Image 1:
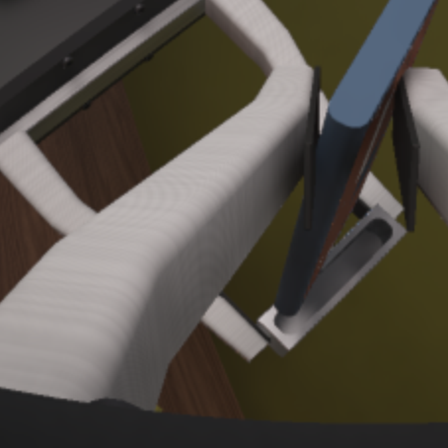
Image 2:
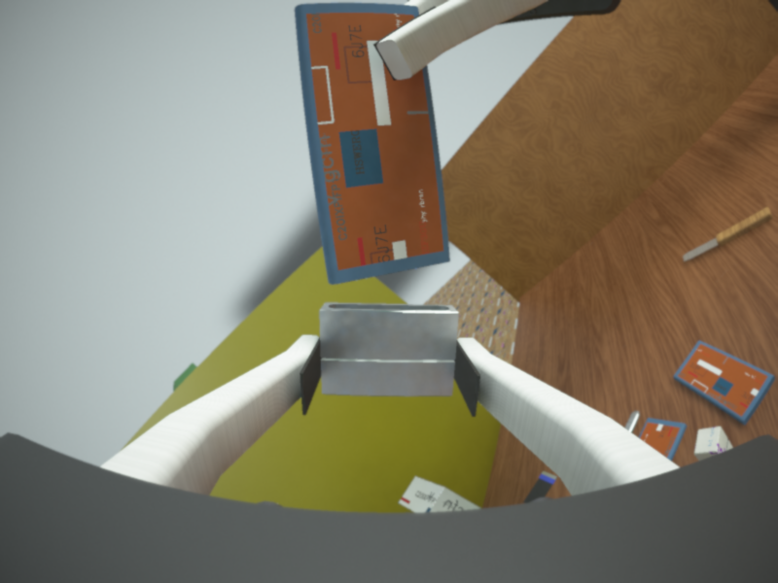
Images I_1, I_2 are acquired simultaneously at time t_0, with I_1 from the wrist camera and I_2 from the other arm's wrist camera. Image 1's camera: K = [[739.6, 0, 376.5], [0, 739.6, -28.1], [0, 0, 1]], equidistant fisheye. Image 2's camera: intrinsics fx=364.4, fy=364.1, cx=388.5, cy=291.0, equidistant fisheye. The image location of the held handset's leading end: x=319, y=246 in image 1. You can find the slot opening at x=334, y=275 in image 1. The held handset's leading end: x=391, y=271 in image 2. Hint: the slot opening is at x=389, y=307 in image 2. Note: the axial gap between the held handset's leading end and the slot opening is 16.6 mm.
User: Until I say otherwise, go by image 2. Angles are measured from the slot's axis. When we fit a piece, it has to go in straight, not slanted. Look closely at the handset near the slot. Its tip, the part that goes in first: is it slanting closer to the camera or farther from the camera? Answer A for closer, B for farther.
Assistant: B

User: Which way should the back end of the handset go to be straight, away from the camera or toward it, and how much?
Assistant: Away from the camera, 6 degrees.

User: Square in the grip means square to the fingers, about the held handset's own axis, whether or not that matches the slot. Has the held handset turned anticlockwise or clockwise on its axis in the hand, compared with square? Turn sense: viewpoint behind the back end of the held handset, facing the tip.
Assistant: Clockwise

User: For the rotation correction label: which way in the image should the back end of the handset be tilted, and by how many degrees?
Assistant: Right, 8°

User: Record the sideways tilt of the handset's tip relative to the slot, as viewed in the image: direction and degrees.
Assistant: Right, 8°
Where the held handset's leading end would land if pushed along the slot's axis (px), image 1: x=313, y=257
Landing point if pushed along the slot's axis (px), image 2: x=390, y=312

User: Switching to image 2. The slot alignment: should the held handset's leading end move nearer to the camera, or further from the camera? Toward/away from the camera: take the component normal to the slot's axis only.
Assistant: Further

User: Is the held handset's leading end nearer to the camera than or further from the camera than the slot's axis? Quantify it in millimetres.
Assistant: 9.2 mm nearer

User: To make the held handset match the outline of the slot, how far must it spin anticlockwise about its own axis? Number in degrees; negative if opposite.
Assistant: -17
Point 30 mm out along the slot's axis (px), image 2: x=390, y=236
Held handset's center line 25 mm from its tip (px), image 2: x=383, y=207
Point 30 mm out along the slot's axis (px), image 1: x=348, y=258
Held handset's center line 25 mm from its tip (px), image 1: x=331, y=213
